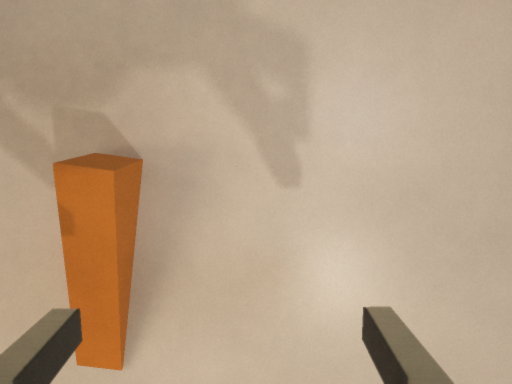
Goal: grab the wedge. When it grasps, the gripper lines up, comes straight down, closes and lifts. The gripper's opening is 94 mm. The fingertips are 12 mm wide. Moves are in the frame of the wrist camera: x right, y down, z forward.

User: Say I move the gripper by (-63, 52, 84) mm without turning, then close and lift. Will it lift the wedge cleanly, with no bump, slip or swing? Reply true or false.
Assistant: false

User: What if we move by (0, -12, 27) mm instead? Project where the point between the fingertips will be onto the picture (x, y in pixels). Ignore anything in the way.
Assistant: (227, 272)

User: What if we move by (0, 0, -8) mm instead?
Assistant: (220, 331)
